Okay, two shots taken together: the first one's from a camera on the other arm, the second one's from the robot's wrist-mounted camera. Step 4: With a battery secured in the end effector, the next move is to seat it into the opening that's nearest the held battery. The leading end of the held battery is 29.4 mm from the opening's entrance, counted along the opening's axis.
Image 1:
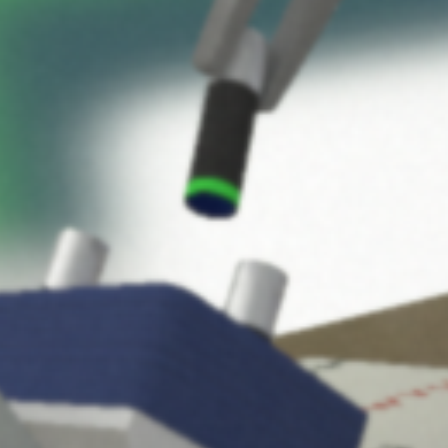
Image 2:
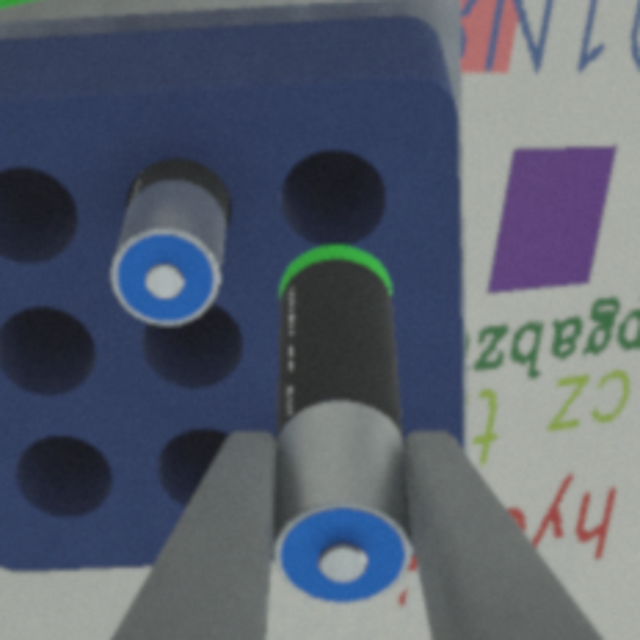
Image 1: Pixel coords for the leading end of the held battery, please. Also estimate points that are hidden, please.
(210, 207)
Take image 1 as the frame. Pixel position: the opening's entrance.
(176, 318)
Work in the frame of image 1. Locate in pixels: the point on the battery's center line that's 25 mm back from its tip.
(227, 121)
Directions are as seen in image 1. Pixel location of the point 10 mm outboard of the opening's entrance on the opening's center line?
(189, 279)
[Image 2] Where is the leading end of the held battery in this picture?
(335, 291)
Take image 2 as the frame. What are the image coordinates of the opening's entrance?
(333, 199)
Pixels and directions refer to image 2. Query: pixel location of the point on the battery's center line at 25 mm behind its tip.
(338, 409)
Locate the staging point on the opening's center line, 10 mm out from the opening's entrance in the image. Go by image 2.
(334, 227)
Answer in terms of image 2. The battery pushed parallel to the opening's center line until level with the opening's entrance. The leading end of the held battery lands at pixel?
(333, 202)
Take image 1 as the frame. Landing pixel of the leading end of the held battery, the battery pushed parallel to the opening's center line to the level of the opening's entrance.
(175, 318)
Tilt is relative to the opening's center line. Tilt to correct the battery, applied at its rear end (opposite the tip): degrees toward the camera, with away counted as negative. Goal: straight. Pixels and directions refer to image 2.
7°
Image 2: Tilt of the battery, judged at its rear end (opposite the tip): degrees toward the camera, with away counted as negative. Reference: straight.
-7°
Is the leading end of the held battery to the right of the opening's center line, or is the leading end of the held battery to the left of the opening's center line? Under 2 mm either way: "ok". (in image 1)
ok
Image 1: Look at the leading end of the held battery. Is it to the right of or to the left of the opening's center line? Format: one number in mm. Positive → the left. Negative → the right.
0.2
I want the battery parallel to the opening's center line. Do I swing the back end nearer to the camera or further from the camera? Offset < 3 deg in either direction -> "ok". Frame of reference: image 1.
nearer
